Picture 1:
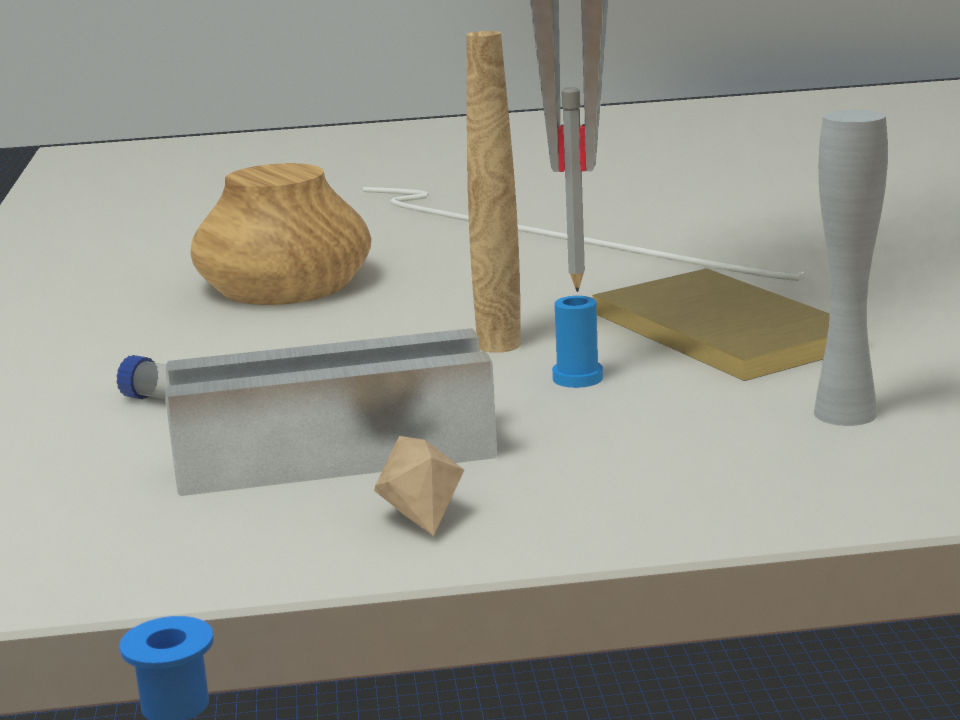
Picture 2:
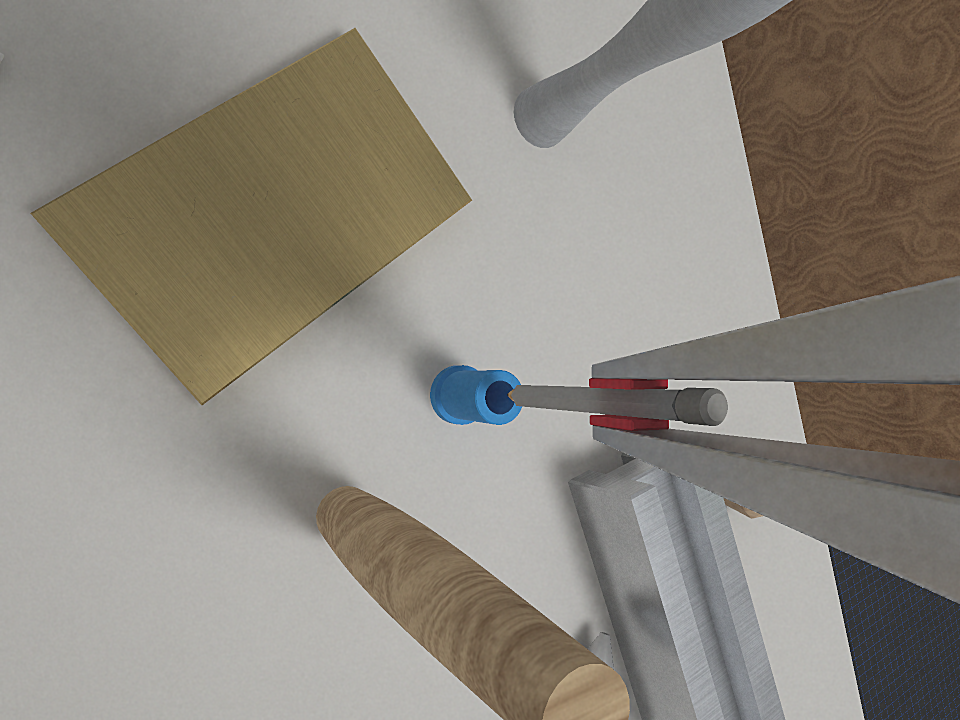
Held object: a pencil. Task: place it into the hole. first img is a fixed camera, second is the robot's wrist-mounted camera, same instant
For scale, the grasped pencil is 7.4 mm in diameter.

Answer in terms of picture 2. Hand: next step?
It's lined up and straight, so push it straight in.
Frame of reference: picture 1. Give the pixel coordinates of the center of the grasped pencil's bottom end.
x=577, y=291
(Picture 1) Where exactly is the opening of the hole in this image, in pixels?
x=575, y=301
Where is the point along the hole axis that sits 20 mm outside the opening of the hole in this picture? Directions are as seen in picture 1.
x=573, y=256
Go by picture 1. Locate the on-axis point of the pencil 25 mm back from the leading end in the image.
x=575, y=234
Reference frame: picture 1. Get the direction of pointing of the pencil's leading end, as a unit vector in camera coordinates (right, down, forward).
[0.05, 0.94, 0.34]
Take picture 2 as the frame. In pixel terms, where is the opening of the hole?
x=500, y=397
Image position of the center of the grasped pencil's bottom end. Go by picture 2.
x=508, y=394
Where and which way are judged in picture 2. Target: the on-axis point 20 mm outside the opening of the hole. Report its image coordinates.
x=531, y=399
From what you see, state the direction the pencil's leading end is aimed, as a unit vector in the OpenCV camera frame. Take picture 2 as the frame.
[-0.43, 0.02, 0.90]
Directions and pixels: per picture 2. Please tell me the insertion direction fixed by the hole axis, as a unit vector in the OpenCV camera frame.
[-0.43, 0.02, 0.90]
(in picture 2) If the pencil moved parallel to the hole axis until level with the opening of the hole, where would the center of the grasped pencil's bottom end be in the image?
x=501, y=394
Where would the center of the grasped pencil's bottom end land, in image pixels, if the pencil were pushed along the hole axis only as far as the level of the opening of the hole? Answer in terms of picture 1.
x=577, y=301
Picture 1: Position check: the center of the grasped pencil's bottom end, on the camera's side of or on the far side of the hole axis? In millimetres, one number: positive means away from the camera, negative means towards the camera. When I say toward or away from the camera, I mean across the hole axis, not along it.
-0.5
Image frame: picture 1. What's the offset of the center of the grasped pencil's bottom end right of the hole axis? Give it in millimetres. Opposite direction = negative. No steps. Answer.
1.0
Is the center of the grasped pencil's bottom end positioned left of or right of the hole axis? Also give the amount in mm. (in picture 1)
1.0 mm right
